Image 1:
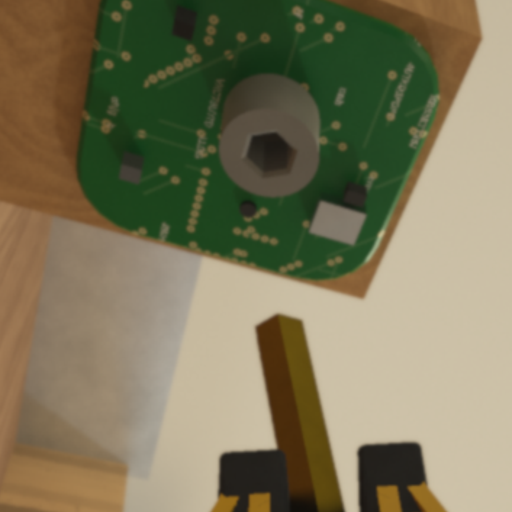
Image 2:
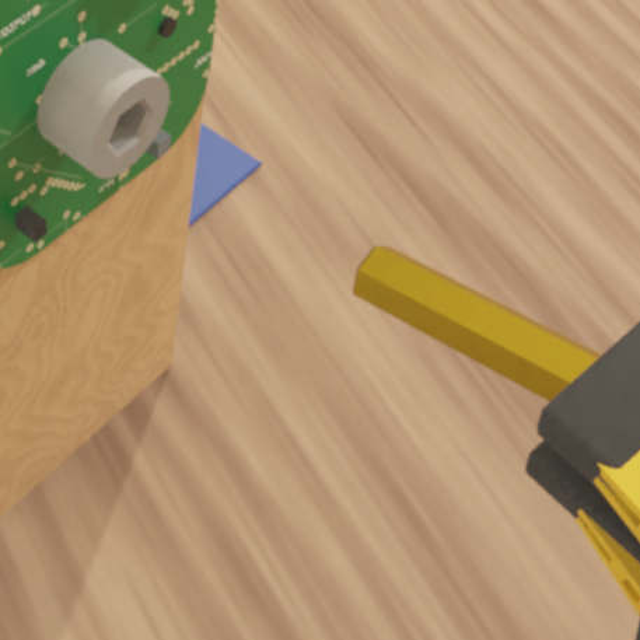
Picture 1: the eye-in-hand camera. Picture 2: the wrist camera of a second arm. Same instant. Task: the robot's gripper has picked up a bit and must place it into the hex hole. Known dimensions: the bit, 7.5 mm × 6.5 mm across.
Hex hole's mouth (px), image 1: [269, 154]
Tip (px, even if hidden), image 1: [279, 330]
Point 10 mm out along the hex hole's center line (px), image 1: [267, 192]
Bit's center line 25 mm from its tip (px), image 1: [309, 475]
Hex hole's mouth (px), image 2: [130, 128]
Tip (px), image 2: [368, 269]
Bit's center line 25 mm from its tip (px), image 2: [557, 368]
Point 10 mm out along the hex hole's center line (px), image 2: [185, 167]
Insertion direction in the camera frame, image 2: [-0.72, -0.59, 0.37]
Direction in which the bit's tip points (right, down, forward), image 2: [-0.70, -0.49, 0.52]
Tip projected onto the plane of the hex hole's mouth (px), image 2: [136, 108]
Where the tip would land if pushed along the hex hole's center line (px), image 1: [286, 165]
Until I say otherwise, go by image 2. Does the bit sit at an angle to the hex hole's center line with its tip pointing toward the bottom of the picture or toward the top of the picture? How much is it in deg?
Down, 6°
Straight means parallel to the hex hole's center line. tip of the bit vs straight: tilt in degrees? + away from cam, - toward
+8°
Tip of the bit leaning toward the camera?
No
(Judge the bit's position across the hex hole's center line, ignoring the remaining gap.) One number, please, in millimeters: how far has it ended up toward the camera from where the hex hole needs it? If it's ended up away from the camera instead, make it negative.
+1.9 mm
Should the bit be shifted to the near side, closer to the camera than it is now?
No
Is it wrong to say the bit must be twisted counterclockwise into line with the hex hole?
Yes
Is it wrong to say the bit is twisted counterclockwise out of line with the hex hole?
No
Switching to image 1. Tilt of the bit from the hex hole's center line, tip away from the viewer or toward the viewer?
Toward
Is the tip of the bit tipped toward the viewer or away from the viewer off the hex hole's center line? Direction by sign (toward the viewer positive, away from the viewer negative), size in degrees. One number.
2
